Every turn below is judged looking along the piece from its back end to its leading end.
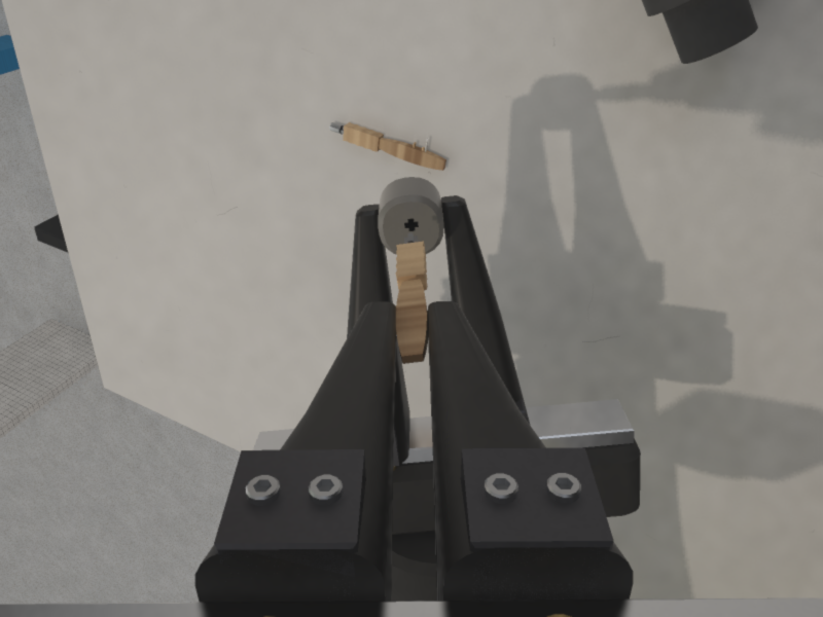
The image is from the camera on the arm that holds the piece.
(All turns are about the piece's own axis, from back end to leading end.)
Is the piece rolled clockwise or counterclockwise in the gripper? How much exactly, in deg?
8° counterclockwise
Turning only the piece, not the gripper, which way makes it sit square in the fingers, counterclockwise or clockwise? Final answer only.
Clockwise
